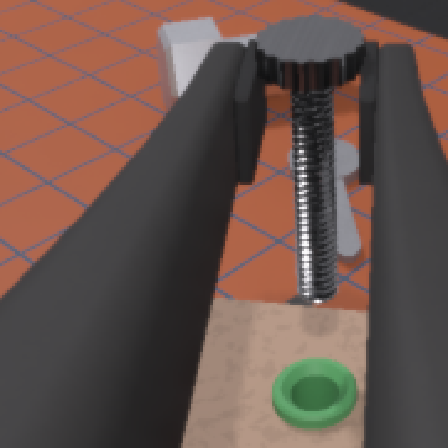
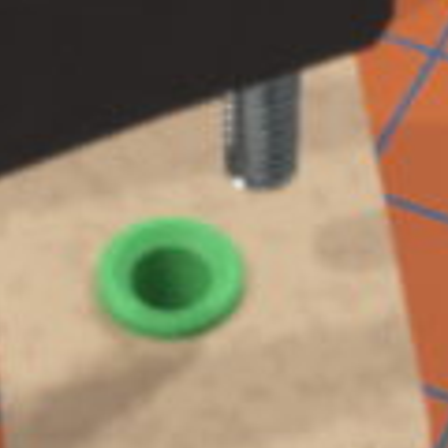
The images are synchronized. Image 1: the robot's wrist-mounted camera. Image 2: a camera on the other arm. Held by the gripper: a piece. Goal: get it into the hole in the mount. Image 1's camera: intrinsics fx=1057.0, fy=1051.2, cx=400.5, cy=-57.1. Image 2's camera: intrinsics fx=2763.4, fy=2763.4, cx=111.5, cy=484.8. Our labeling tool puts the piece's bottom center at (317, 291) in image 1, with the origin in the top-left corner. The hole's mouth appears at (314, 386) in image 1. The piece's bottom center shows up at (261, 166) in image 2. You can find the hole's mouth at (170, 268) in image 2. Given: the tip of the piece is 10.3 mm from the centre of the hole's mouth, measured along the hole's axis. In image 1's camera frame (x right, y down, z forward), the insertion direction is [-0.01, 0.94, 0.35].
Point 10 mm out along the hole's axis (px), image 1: (313, 328)
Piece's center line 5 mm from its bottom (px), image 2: (262, 122)
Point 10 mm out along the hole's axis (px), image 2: (168, 186)
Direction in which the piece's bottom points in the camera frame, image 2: [0.03, 0.58, 0.81]
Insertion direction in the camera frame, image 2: [0.03, 0.57, 0.82]
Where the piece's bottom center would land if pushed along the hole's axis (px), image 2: (259, 252)
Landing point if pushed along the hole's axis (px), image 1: (318, 348)
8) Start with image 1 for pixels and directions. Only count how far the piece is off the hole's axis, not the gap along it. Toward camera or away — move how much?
7.4 mm toward the camera.
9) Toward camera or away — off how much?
7.4 mm away from the camera.
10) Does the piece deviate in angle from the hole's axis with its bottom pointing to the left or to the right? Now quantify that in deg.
0 degrees
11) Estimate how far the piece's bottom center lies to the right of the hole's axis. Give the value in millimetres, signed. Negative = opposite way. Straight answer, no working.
0.7
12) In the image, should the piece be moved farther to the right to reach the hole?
No
